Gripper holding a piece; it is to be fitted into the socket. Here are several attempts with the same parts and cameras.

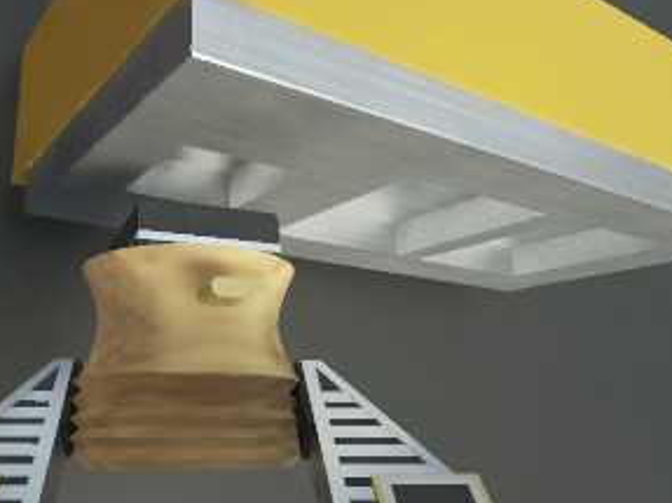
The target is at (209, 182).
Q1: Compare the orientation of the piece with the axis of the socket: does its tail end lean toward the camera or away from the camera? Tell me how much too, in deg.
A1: 2 degrees toward
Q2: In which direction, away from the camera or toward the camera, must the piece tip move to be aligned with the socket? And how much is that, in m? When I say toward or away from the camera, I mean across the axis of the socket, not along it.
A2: 0.0024 m away
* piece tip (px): (188, 227)
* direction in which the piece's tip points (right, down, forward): [0.00, -0.95, 0.31]
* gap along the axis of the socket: 0.0108 m

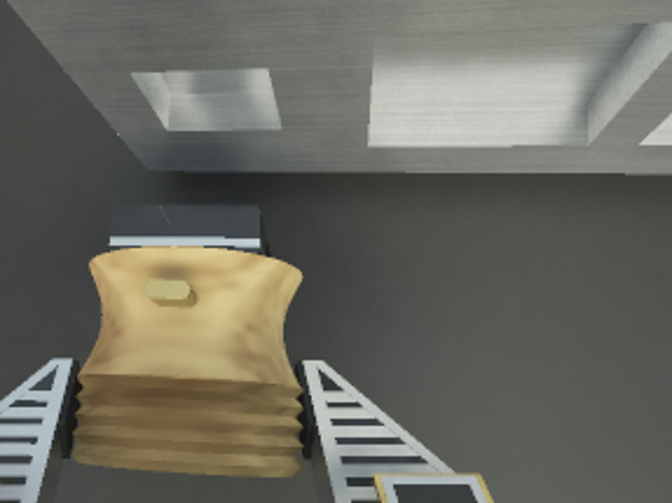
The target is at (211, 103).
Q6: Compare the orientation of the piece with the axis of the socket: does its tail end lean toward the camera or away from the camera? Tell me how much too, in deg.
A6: 2 degrees toward
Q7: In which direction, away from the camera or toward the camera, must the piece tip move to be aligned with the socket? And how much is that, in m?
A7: 0.0036 m away
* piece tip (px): (198, 226)
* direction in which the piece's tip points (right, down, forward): [0.06, -0.96, 0.28]
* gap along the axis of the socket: 0.0297 m

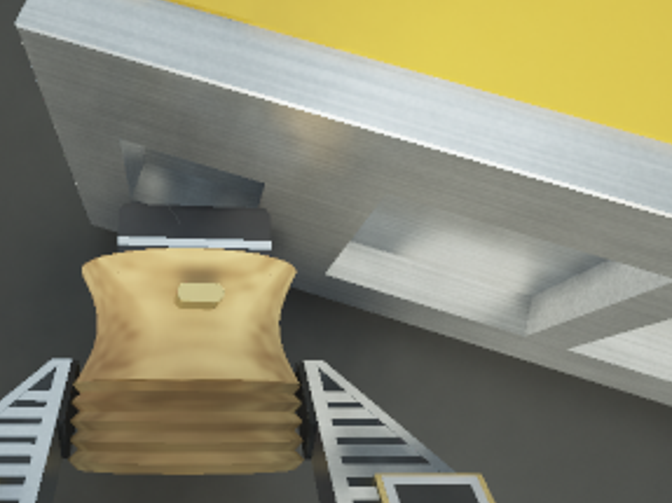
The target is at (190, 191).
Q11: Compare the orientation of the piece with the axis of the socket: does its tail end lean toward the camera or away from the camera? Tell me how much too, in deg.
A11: 2 degrees away
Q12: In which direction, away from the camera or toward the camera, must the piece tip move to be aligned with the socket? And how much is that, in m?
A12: 0.0004 m toward
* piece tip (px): (189, 226)
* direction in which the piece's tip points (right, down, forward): [0.00, -0.96, 0.27]
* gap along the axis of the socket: 0.0071 m

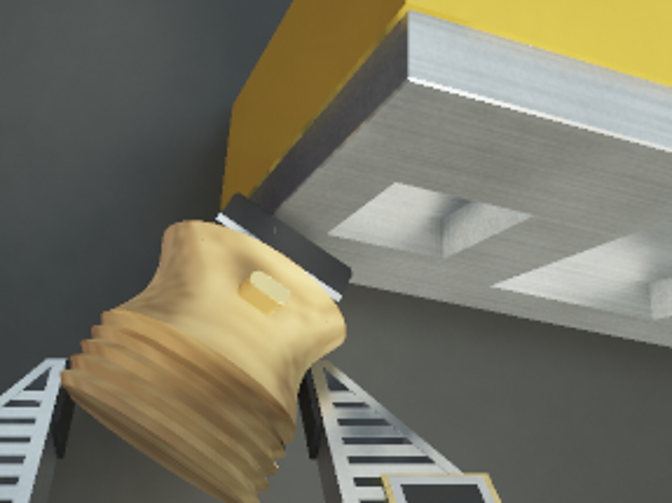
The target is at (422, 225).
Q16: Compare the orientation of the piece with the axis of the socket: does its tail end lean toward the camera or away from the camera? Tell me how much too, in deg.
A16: 14 degrees toward
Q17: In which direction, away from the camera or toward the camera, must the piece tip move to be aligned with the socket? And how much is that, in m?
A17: 0.0033 m toward
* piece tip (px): (272, 253)
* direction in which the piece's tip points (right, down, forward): [0.51, -0.74, 0.43]
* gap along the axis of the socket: 0.0064 m

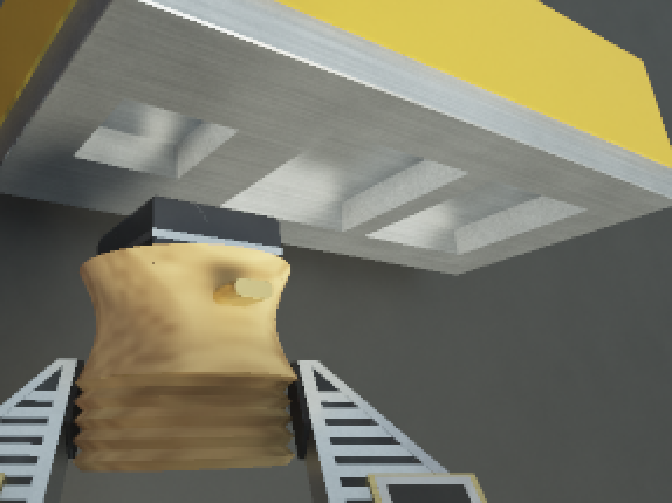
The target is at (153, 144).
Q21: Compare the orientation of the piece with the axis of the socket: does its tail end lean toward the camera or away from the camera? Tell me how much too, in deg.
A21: 2 degrees away
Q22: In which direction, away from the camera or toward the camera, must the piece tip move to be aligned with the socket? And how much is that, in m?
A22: 0.0089 m away
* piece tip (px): (185, 227)
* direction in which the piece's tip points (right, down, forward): [-0.02, -0.95, 0.31]
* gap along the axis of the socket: 0.0245 m

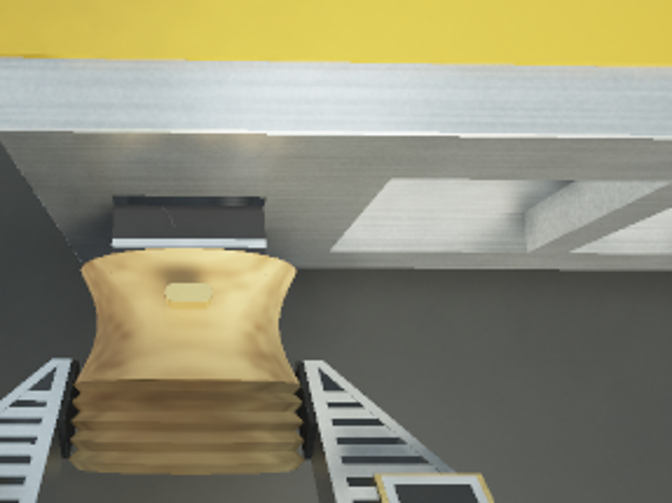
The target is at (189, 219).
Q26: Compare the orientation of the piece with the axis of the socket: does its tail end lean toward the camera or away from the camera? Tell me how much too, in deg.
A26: 0 degrees
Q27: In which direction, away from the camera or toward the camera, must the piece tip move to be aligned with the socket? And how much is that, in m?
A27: 0.0000 m
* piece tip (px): (189, 226)
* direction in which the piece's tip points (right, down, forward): [0.00, -0.96, 0.27]
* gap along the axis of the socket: 0.0014 m

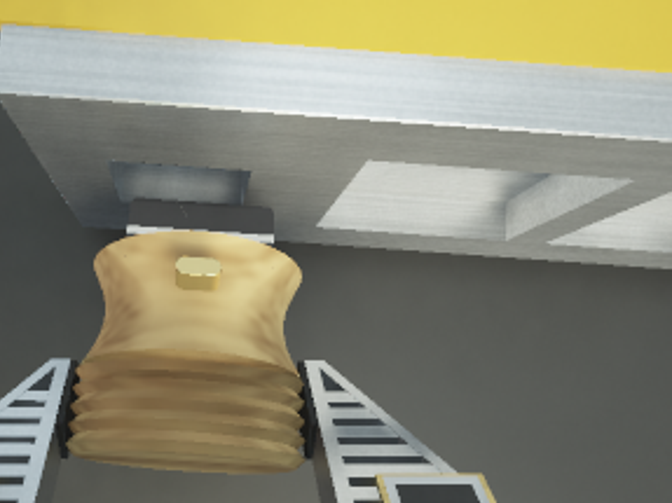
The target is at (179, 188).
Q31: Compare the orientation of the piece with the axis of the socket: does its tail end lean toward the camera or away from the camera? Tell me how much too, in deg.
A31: 13 degrees toward
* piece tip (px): (200, 232)
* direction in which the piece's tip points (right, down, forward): [0.06, -0.90, 0.44]
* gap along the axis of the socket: 0.0096 m

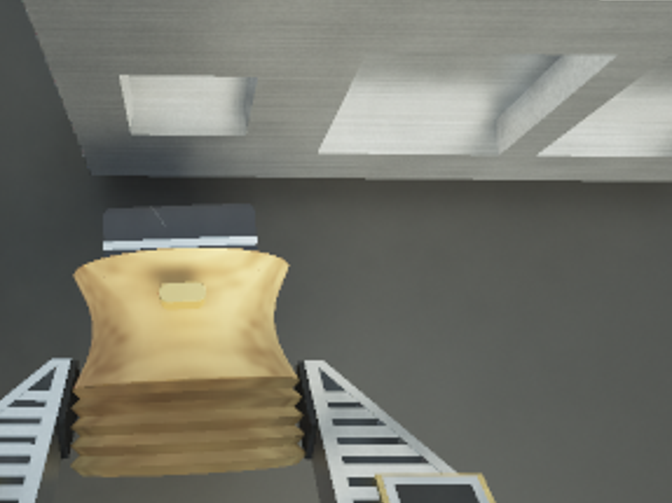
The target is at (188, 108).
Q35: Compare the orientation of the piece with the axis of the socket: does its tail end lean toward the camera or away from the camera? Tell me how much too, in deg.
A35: 0 degrees
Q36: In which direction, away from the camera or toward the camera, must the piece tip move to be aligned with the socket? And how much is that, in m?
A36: 0.0066 m away
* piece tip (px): (179, 226)
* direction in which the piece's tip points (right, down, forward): [-0.05, -0.96, 0.27]
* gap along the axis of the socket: 0.0301 m
